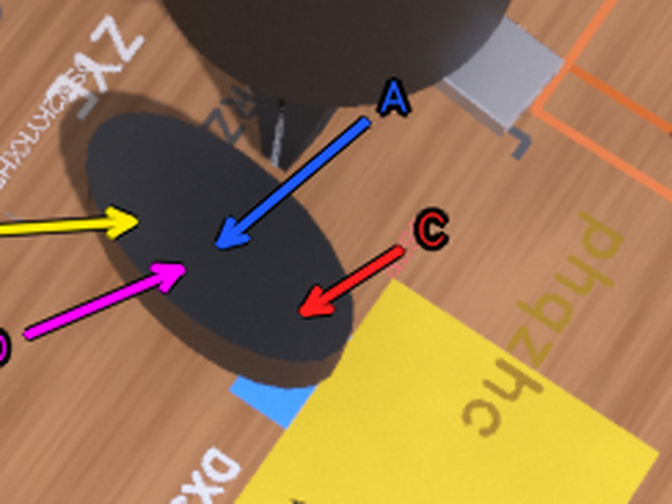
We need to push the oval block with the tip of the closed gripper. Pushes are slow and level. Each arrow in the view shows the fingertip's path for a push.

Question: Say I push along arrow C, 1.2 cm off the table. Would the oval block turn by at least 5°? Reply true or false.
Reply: true
